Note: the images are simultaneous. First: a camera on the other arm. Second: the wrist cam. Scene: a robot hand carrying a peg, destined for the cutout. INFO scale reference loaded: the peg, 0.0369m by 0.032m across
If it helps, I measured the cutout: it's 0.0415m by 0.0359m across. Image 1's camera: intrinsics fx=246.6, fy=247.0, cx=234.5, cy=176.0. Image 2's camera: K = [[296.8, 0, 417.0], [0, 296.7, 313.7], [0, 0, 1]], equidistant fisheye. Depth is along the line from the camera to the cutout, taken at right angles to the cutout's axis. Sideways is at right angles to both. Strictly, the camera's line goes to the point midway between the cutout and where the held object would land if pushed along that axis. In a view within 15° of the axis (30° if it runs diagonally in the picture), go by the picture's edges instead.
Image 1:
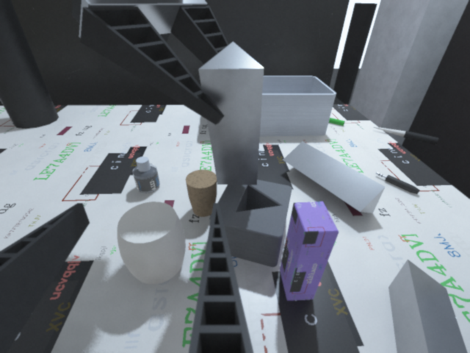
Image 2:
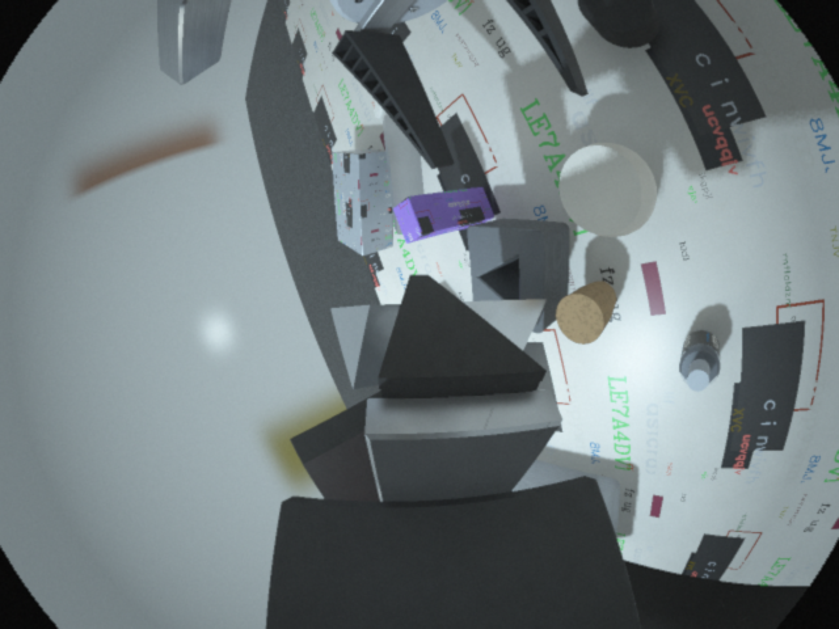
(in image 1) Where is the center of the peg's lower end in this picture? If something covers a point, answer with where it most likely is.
(237, 175)

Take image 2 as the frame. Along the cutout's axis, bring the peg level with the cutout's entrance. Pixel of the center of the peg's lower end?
(531, 311)

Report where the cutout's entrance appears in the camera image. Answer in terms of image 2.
(504, 282)

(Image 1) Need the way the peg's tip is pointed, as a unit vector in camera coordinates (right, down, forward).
[0.04, 0.60, 0.80]

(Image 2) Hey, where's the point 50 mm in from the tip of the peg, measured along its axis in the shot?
(468, 323)

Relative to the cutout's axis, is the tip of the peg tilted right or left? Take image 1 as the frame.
Right

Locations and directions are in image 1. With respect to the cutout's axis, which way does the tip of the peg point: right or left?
Right

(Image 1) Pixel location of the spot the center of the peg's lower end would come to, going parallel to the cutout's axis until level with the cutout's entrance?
(237, 184)

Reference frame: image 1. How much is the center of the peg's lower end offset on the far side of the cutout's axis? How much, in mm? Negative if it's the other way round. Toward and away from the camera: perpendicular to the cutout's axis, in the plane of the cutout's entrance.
+20.4

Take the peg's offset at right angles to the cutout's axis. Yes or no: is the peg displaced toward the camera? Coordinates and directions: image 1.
No

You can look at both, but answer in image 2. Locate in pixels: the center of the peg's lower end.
(522, 317)

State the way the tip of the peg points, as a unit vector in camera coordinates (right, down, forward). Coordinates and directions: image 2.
[0.80, -0.05, 0.60]

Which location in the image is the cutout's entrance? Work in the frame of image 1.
(254, 199)

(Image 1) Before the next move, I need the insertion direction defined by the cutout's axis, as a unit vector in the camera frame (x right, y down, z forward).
[-0.02, 0.81, 0.58]

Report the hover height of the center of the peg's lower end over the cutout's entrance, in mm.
11.1 mm

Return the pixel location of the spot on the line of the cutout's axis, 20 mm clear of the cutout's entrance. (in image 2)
(486, 291)

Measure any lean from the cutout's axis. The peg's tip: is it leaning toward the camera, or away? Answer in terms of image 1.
away

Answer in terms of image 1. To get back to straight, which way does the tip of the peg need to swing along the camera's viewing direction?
Toward the camera

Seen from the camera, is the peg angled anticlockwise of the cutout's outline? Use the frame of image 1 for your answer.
No

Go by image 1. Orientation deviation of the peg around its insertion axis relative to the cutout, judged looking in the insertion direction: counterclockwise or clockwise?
clockwise

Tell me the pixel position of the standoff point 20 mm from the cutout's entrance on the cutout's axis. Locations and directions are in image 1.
(256, 181)

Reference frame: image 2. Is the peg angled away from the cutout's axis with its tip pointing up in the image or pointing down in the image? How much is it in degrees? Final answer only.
Down, 16 deg

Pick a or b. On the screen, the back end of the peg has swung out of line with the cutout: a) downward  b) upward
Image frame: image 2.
b
